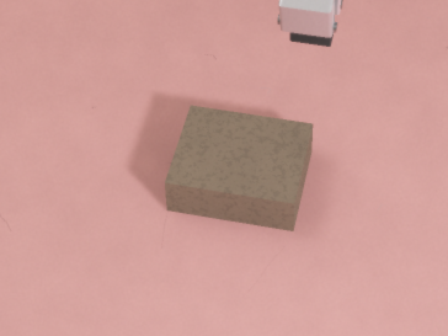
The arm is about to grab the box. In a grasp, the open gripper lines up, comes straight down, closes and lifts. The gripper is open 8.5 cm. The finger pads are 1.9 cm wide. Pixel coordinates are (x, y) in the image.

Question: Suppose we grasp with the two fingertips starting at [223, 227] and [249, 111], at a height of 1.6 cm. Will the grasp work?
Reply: Yes
